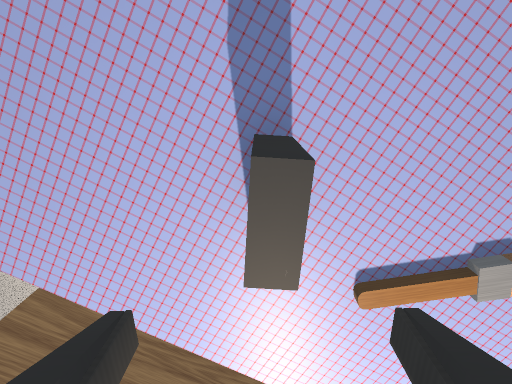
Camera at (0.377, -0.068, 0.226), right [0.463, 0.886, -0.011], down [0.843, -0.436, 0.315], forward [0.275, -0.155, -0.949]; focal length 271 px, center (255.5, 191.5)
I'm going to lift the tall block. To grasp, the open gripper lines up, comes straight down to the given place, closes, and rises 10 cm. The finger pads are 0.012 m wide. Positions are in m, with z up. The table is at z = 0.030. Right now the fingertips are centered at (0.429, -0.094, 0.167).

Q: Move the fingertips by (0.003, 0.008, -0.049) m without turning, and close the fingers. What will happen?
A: The fingers miss it, and close on air.

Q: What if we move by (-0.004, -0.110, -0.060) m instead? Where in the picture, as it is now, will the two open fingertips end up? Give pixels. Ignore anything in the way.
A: (14, 306) and (142, 305)

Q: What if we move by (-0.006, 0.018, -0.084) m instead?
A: (222, 188) and (348, 186)

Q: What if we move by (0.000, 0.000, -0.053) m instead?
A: (185, 236) and (338, 234)

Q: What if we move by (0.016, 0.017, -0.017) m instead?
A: (226, 303) and (434, 300)
